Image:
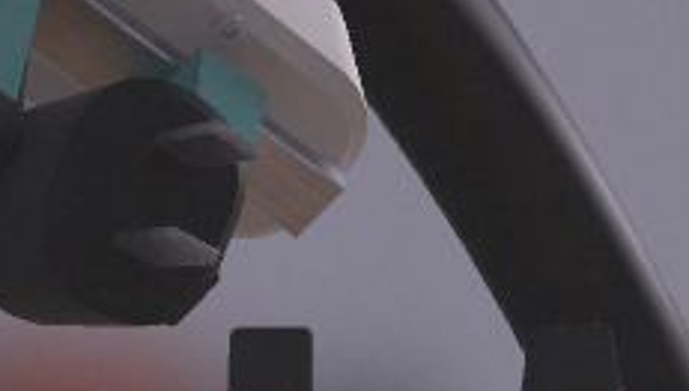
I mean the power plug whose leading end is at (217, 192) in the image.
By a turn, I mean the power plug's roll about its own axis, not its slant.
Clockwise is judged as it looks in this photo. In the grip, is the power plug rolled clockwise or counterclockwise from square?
counterclockwise
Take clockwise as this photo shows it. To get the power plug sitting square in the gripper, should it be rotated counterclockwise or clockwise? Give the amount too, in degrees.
clockwise, 6°
